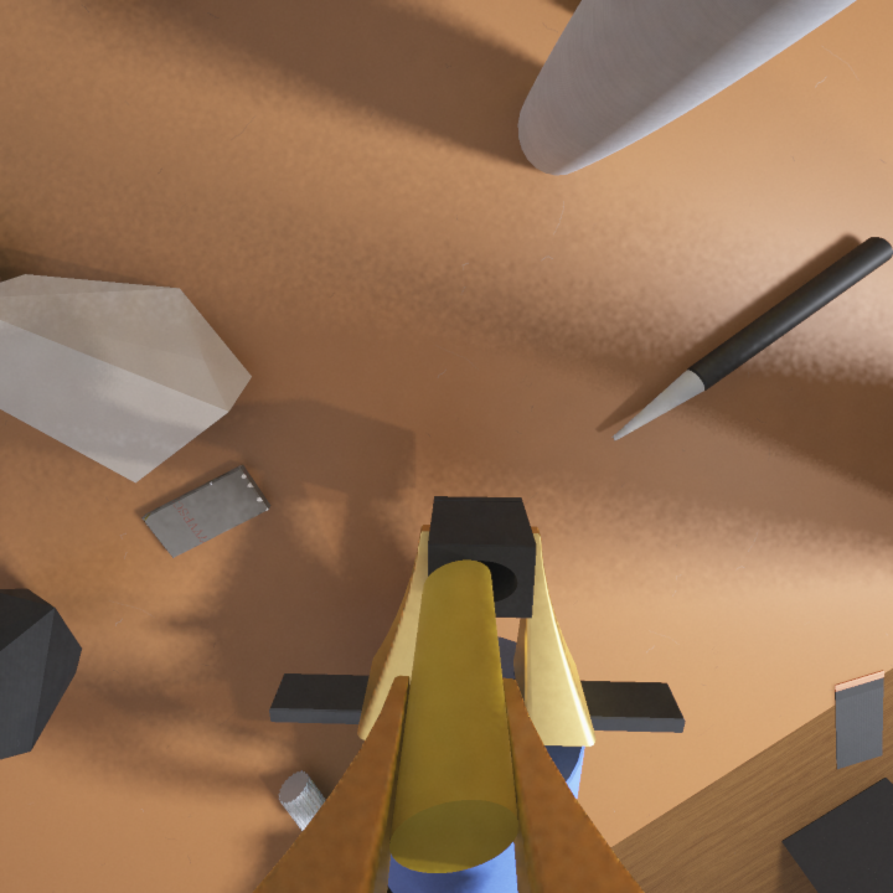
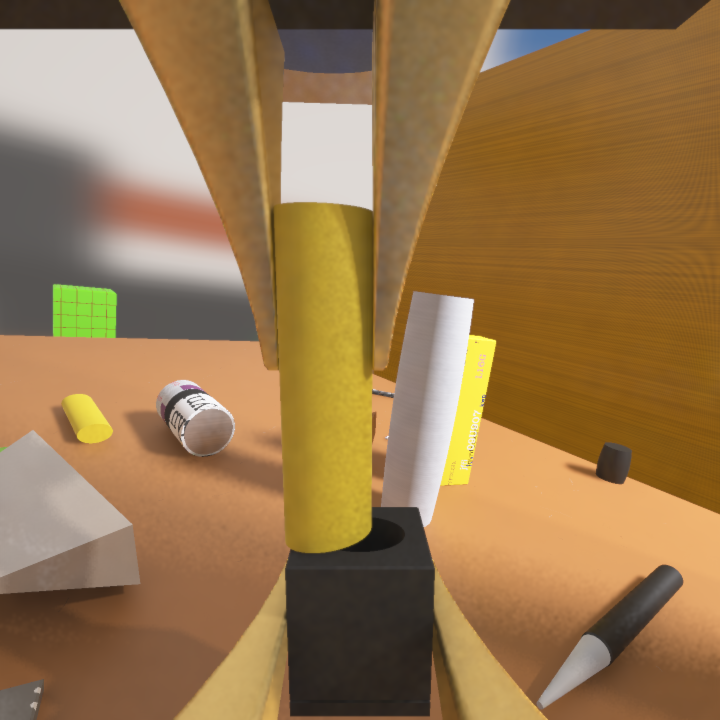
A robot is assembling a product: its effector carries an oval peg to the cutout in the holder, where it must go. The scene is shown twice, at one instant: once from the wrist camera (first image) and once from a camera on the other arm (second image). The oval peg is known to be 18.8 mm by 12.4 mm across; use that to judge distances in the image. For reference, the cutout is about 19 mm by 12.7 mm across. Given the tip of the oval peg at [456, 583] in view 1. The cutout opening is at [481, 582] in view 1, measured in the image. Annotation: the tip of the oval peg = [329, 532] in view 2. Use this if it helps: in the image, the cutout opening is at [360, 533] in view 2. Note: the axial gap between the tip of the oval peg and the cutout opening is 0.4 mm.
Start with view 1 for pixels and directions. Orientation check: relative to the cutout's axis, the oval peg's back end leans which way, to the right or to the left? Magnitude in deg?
0.0°

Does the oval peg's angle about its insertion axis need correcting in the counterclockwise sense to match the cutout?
No.

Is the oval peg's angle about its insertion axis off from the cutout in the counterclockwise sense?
Yes.

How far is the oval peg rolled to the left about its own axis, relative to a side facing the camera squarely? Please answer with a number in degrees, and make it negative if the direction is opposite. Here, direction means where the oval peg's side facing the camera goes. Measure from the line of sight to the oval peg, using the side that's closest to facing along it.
25.4

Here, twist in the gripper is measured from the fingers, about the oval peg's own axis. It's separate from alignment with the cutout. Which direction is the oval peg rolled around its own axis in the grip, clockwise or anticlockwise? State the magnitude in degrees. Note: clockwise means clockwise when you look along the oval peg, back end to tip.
25.5° anticlockwise

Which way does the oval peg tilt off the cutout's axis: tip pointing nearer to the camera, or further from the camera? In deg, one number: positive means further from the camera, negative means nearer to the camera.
0.0
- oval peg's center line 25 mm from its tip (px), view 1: [455, 647]
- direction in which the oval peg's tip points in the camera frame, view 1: [0.03, -0.28, 0.96]
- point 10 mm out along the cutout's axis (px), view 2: [360, 488]
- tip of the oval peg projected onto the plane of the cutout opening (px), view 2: [329, 533]
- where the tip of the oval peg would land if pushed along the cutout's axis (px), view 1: [456, 582]
